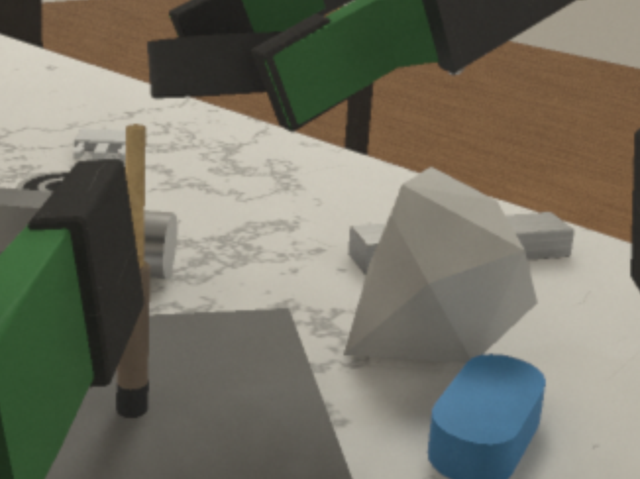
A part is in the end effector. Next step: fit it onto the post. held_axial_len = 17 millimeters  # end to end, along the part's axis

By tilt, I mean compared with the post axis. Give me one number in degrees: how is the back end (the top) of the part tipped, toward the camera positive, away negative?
-15°
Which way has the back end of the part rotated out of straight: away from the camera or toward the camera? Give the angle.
Away from the camera, 15°
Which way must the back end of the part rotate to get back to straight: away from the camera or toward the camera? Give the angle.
Toward the camera, 15°
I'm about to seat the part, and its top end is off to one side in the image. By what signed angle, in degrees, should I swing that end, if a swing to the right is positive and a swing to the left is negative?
6°
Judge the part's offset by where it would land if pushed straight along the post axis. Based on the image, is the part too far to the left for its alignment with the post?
No
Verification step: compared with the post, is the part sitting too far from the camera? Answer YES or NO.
YES
